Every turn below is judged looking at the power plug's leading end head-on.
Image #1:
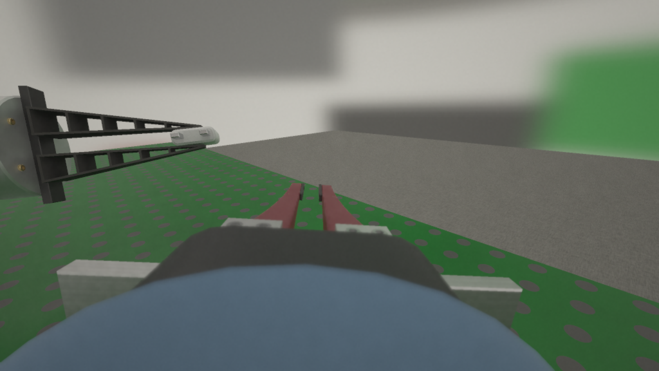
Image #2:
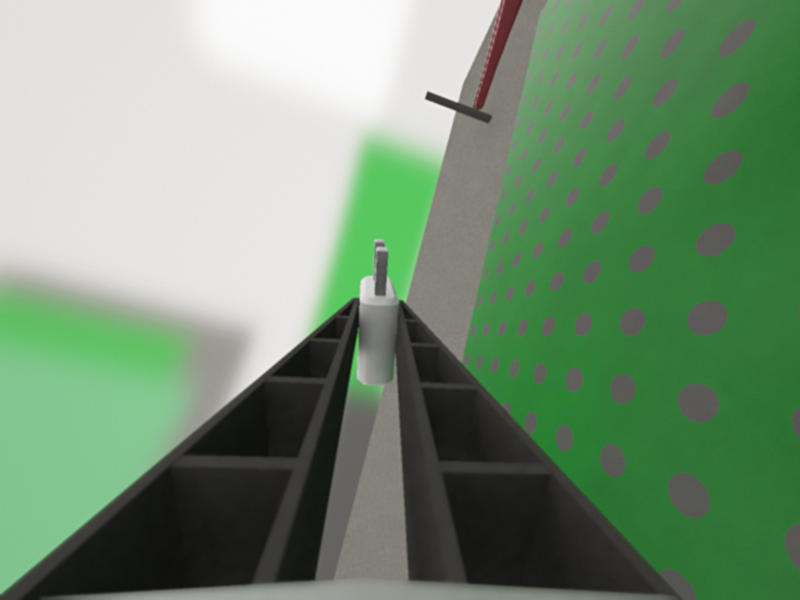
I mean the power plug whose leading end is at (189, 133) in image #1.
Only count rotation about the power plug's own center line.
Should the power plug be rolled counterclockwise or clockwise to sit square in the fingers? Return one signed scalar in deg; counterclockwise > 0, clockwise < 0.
-3
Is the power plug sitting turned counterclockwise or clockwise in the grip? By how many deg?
counterclockwise, 3°
